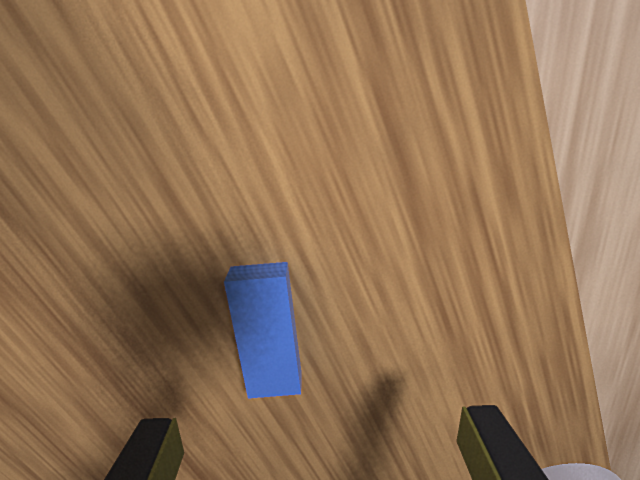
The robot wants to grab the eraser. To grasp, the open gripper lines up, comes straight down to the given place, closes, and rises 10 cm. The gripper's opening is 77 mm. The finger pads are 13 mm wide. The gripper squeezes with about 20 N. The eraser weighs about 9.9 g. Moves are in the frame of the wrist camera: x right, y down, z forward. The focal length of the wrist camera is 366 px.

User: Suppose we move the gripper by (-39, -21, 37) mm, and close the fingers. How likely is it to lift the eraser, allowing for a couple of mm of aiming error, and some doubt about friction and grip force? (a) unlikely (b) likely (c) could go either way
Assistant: b

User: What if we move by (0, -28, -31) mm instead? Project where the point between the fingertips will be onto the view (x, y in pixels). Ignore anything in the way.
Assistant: (320, 369)

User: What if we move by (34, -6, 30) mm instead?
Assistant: (415, 369)
